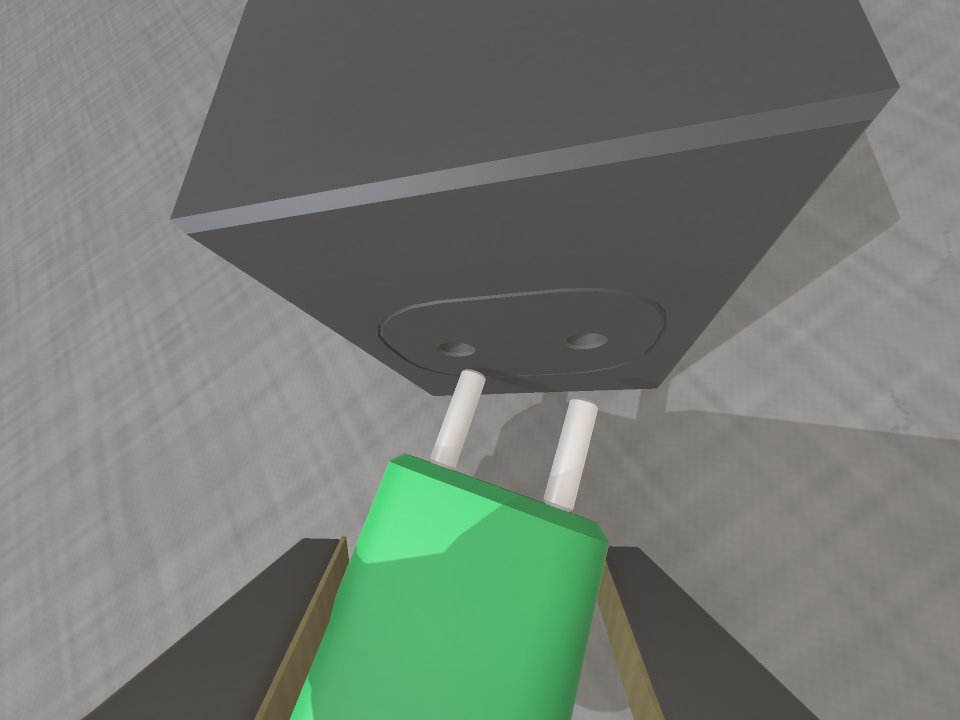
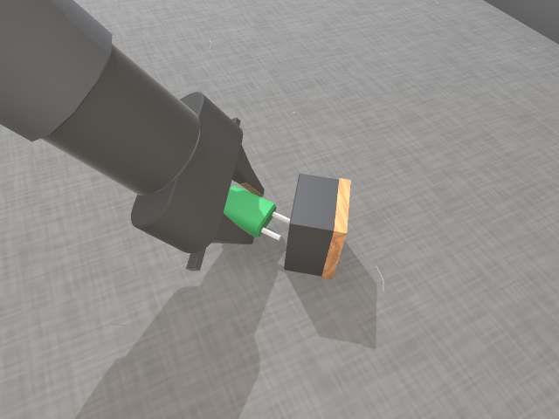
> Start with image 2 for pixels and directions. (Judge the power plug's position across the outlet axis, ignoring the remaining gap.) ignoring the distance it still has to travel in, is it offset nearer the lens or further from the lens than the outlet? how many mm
further from the lens, 7 mm
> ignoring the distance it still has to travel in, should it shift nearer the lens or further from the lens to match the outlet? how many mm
nearer the lens, 7 mm
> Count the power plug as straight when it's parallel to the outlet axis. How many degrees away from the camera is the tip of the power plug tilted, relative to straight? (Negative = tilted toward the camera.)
-9°
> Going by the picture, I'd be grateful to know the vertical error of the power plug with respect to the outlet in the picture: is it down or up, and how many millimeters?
Down, 6 mm
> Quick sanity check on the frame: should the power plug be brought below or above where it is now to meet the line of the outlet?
Above
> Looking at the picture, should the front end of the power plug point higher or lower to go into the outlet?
higher
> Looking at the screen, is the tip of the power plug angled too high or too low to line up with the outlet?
Too low
